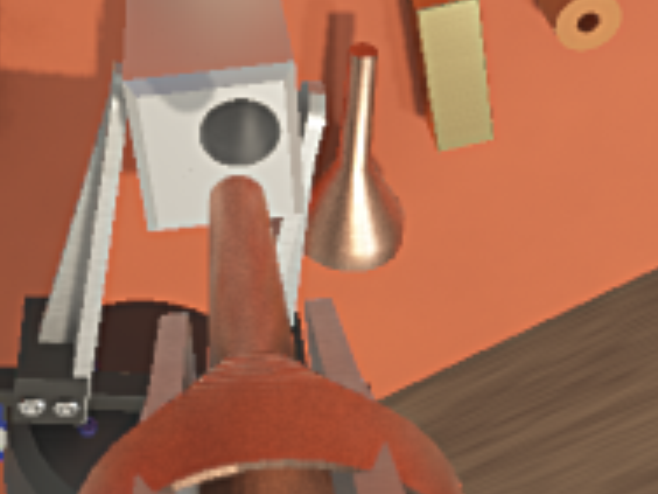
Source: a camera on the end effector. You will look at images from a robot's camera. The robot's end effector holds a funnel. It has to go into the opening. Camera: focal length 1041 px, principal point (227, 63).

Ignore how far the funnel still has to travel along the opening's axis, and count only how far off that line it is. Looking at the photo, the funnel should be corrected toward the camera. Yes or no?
No
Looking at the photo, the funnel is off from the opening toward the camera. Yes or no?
Yes
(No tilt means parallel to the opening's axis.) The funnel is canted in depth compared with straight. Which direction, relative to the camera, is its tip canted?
Away from the camera
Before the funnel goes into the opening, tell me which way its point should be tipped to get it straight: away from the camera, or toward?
Toward
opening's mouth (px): (239, 133)
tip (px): (237, 200)
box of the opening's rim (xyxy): [198, 98, 280, 166]
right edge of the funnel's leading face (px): (265, 197)
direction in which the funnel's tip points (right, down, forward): [-0.04, -0.37, 0.93]
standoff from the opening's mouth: 24 mm
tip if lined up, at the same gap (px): (249, 214)
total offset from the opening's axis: 4 mm
